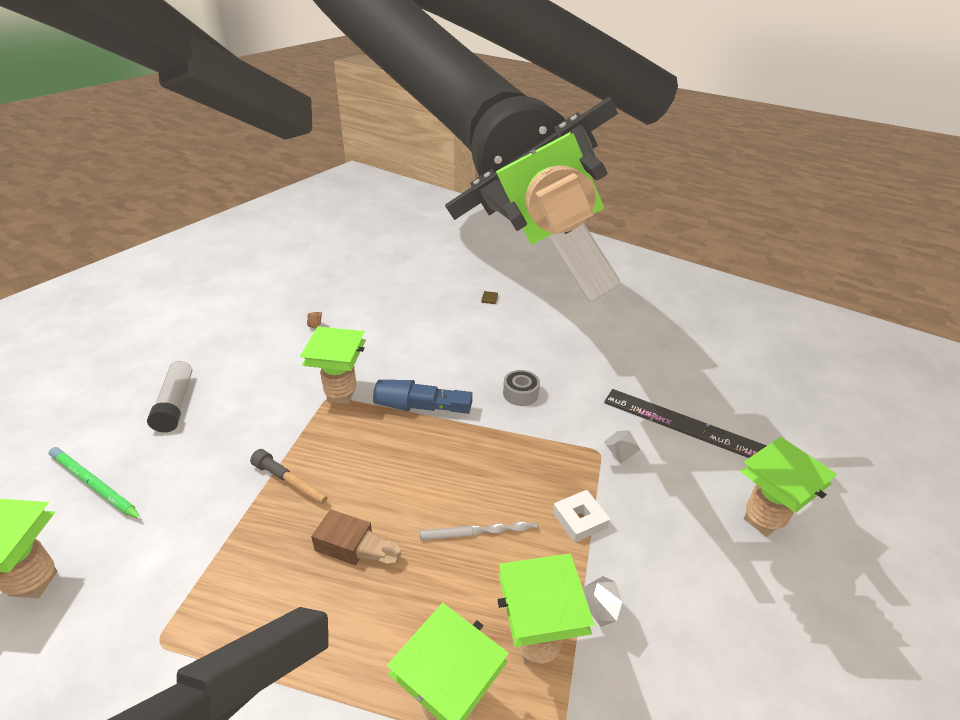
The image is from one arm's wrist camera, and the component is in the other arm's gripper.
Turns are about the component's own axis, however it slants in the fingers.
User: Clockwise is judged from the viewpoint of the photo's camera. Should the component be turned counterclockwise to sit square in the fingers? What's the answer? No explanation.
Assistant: yes
